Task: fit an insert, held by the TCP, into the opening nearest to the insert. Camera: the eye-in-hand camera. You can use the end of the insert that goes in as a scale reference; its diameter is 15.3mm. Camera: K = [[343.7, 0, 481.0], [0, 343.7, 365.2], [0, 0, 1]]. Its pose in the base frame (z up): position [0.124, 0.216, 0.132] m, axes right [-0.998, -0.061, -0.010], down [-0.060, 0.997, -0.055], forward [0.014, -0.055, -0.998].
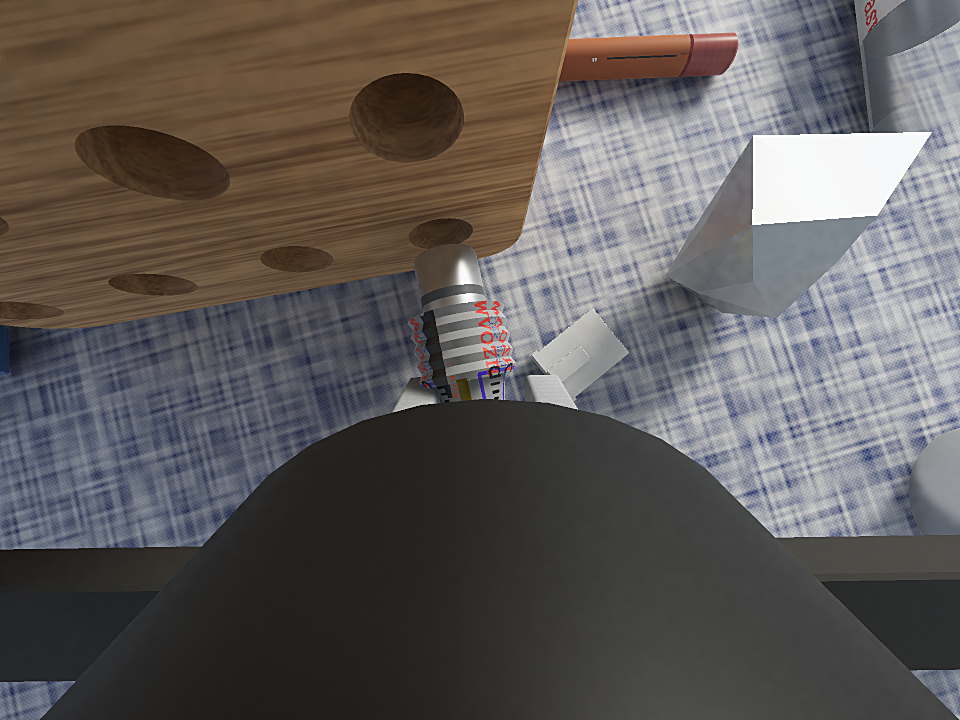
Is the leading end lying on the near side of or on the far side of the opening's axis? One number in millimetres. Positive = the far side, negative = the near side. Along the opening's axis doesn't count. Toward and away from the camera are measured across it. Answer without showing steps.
-2

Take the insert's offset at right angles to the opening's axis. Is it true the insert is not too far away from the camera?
Yes

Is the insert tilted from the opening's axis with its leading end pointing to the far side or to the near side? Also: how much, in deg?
1° to the near side

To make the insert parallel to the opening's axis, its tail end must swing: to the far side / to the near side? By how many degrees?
1° to the near side

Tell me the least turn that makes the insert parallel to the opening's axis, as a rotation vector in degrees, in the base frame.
[1, 0, -2]

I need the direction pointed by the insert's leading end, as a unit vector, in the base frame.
[0.26, -0.97, 0.02]

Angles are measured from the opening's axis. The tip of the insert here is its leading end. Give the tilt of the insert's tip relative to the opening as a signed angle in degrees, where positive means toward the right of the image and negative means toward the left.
-2°

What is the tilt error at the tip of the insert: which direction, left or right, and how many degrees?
Left, 2°

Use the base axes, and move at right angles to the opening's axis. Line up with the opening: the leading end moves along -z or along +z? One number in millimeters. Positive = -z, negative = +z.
2
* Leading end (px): (444, 257)
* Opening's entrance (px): (441, 234)
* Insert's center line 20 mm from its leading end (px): (461, 338)
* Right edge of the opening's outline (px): (472, 230)
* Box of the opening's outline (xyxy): [408, 218, 472, 248]
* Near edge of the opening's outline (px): (438, 219)
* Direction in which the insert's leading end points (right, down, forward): [-0.20, -0.98, 0.04]
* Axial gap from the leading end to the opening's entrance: 6 mm
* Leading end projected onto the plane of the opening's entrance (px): (440, 232)
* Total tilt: 2°
